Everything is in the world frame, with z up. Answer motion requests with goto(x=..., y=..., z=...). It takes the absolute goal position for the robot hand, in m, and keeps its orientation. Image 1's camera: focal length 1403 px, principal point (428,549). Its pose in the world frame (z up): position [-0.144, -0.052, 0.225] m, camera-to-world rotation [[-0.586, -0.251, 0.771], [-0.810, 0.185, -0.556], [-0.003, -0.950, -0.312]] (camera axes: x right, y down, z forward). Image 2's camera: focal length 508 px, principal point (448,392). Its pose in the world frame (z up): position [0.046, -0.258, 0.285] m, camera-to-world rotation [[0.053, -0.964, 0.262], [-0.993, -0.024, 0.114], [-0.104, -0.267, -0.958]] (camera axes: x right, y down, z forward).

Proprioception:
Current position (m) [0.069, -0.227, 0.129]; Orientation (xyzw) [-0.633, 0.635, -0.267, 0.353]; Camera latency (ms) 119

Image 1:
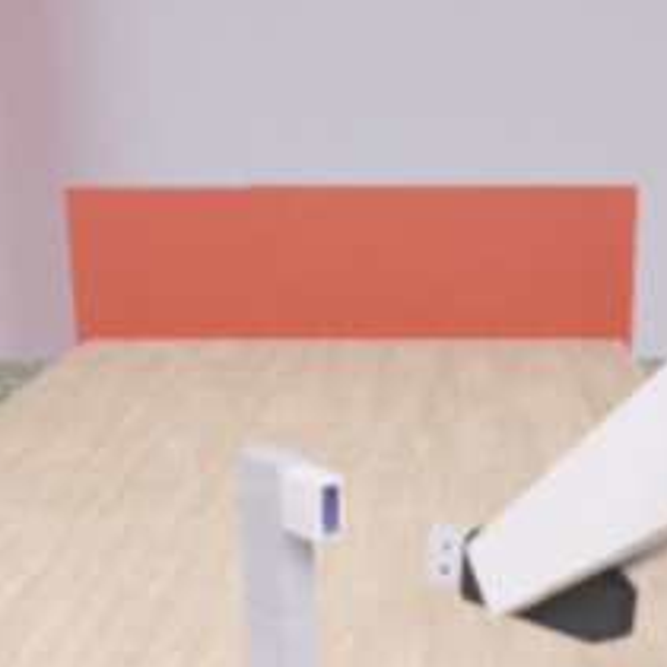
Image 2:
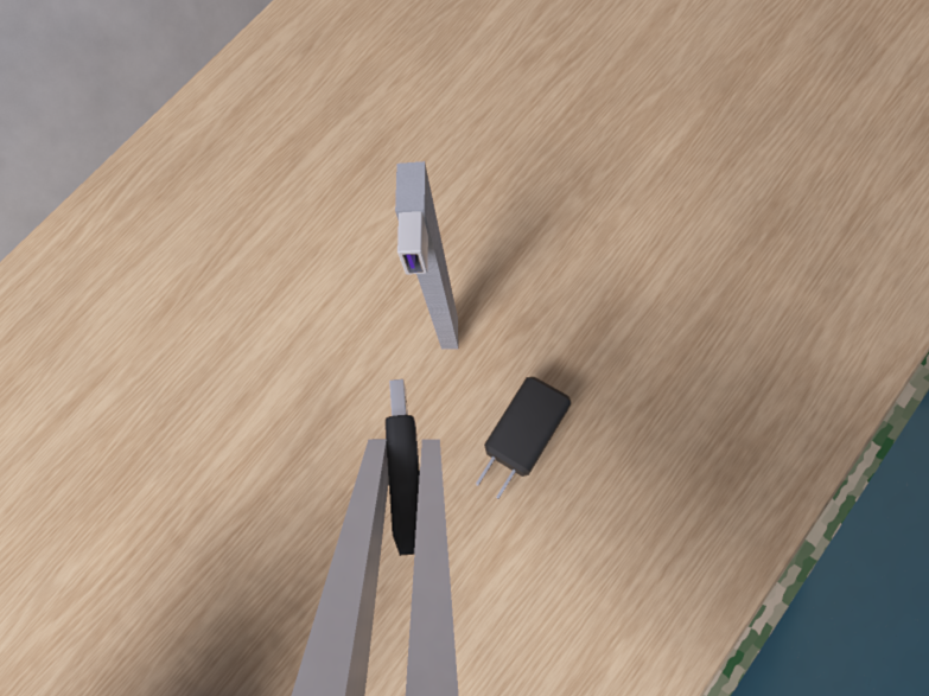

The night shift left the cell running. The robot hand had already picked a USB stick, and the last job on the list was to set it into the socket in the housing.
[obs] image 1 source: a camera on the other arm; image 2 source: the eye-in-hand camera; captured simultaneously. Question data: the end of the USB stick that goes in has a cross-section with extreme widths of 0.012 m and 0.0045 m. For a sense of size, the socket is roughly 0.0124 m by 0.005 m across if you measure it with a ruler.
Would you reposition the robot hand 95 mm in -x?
goto(x=-0.026, y=-0.227, z=0.129)

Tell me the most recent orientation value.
[-0.633, 0.635, -0.267, 0.353]
